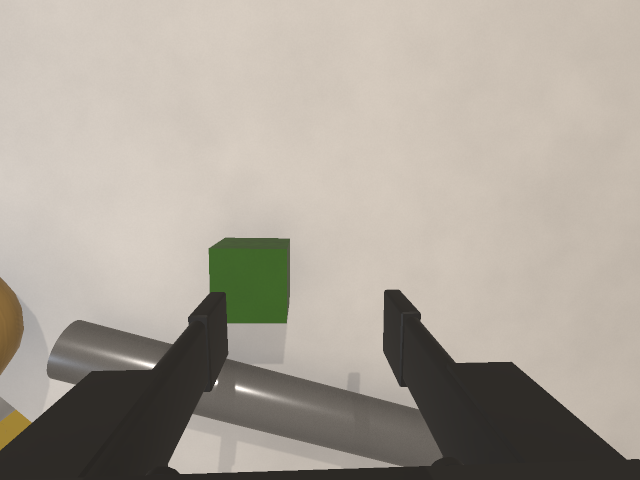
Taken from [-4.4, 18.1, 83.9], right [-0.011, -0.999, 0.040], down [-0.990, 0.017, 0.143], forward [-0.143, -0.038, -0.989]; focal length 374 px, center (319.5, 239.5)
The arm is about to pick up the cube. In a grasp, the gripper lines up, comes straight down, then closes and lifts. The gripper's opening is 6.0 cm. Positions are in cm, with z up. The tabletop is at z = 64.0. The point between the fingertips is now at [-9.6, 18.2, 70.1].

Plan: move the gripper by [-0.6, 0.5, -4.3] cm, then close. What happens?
A finger hits the cube on the way in.
